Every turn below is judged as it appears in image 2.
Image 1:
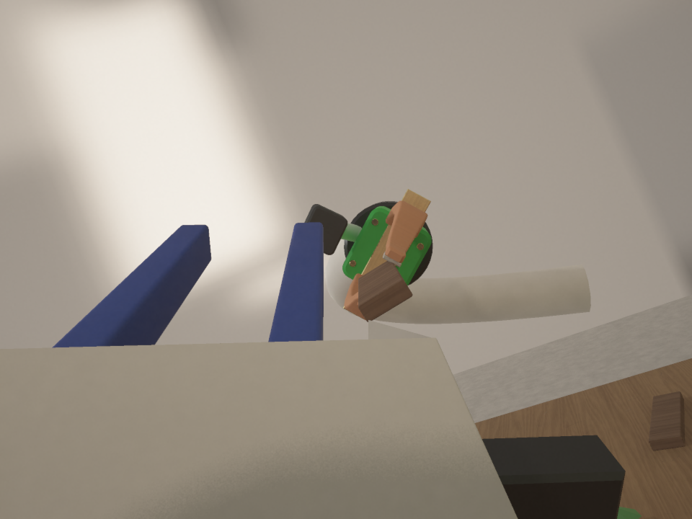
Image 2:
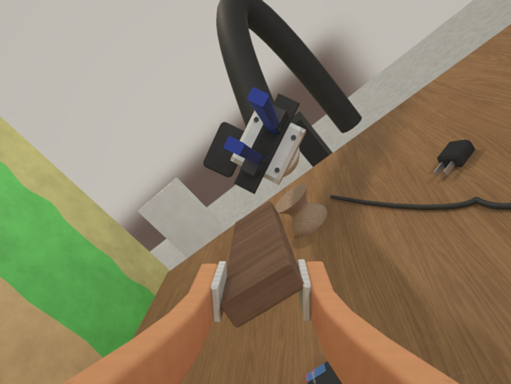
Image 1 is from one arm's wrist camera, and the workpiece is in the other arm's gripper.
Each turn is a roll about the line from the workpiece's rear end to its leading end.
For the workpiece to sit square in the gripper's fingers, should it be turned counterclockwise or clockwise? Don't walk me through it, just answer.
clockwise
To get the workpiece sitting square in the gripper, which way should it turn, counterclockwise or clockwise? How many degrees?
clockwise, 30°
